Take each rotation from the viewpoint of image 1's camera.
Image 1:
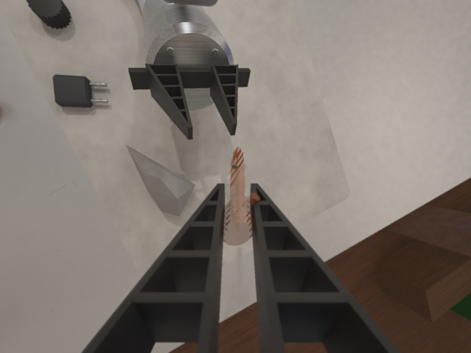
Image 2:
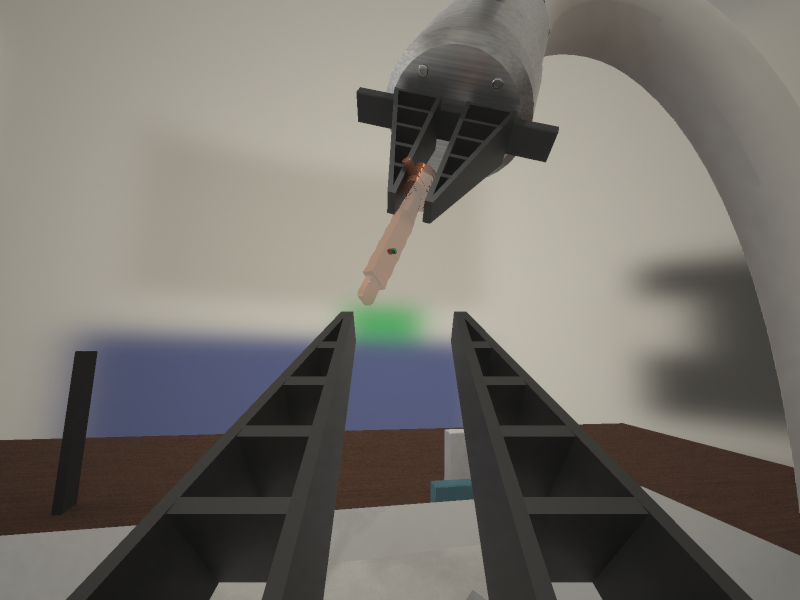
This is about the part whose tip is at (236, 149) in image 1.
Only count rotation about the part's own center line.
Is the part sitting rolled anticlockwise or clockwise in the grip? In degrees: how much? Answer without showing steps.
Clockwise, 30 degrees
